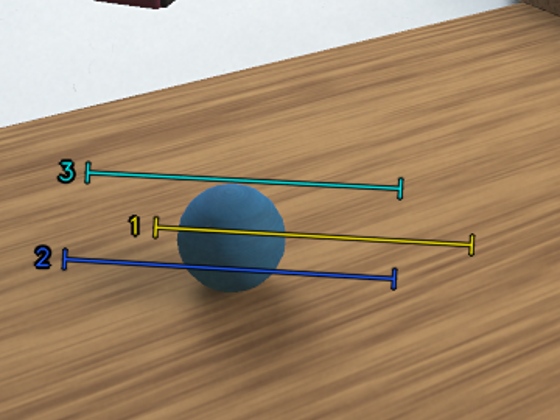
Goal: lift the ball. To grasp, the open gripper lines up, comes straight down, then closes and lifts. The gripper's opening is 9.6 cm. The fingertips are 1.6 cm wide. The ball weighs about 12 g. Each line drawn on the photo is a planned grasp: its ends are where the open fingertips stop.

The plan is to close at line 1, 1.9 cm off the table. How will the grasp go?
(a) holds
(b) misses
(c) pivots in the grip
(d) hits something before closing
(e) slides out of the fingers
a
